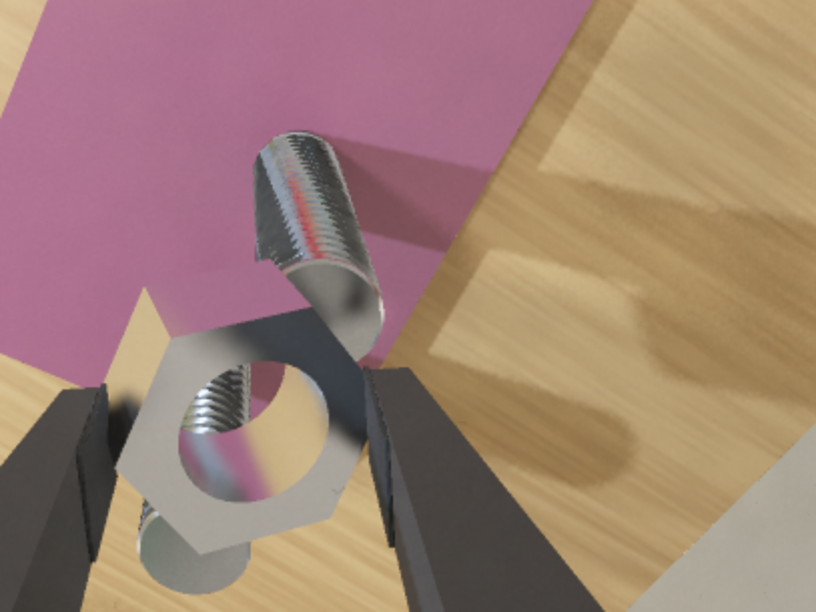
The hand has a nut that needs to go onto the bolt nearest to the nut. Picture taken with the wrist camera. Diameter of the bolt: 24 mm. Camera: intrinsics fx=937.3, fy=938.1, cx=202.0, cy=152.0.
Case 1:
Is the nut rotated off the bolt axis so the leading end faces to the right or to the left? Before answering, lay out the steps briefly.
Leading end at [219, 371]
20 mm back along its center line: [254, 432]
If it were straight, that would be at [216, 438]
The difference has a component of 37.6 px to the right
At about 6.42 px/mm, that's 37.6 / 6.42 = 5.9 mm
Its back end leans asin(5.9 / 20) = 17° that way, so its leading end points to the left
Final answer: Left
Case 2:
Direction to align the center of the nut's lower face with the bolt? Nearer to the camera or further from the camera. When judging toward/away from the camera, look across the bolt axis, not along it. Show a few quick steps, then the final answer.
Leading end at [219, 371], bolt at [321, 318]
Gap along the axis ≈ 10.3 mm
Pushed straight on, it lands at [221, 342]
Its miss has a component of 20.4 px further from the camera
Scale that way ≈ 4.87 px/mm
Offset = 20.4 / 4.87 = 4.2 mm
Final answer: Nearer
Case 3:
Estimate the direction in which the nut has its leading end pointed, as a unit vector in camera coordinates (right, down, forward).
[-0.25, -0.25, 0.93]
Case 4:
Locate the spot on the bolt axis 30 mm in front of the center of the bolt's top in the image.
[336, 409]
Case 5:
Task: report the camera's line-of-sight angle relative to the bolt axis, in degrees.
27
